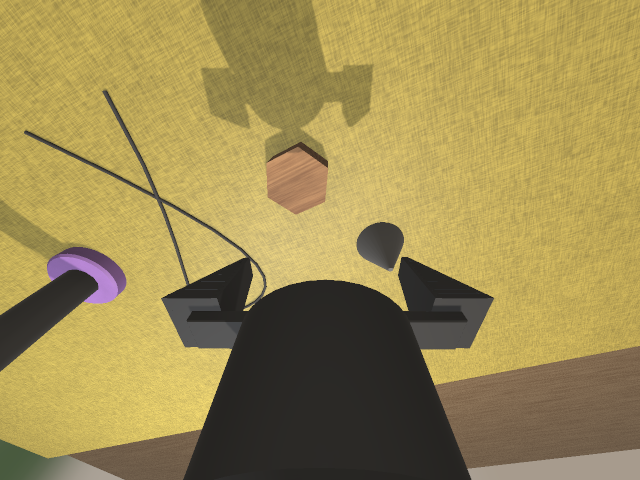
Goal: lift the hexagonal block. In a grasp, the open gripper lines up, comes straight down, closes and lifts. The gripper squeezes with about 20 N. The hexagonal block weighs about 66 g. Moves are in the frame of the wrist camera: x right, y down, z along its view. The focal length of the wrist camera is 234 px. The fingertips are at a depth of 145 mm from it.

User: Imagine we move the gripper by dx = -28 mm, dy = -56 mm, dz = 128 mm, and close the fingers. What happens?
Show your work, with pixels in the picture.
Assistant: Open fingertips: (259, 206) and (338, 206)
Their height above the table: 12 mm
Way in: clear.
The fingers overlap it by 23 mm from their tips.
They meet a corner or a slope.
That's too steep for friction to hold.
Answer: It slips out as the fingers close.

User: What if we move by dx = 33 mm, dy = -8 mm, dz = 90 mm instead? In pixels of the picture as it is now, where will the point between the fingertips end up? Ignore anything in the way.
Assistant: (356, 248)

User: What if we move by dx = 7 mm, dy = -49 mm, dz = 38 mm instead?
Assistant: (332, 198)

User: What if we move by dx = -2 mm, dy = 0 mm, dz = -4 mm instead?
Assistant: (322, 267)

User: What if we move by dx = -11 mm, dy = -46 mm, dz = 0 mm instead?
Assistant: (306, 193)

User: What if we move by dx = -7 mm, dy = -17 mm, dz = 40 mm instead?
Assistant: (315, 239)

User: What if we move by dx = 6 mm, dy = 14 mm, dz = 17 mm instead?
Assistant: (333, 284)

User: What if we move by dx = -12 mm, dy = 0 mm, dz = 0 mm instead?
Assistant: (305, 266)

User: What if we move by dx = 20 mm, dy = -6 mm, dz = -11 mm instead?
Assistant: (359, 258)
